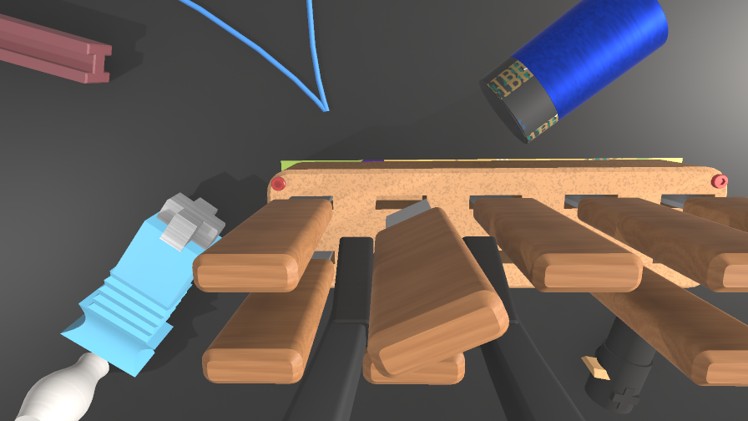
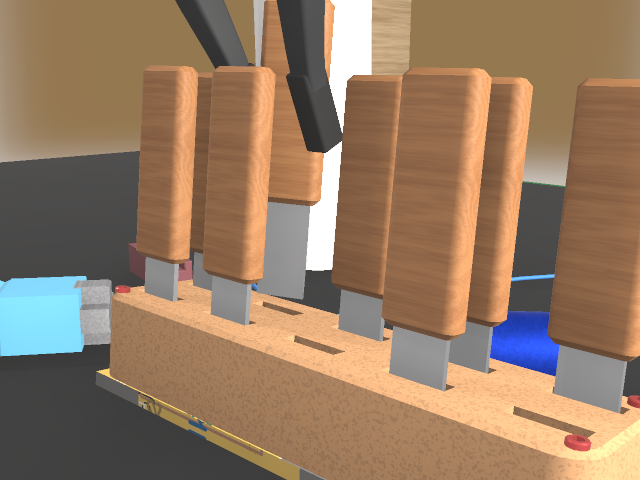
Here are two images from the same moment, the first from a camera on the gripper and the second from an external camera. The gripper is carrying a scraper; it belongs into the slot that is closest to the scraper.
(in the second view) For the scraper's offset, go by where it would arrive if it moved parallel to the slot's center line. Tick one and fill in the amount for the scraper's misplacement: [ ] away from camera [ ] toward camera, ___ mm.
Toward camera, 2 mm
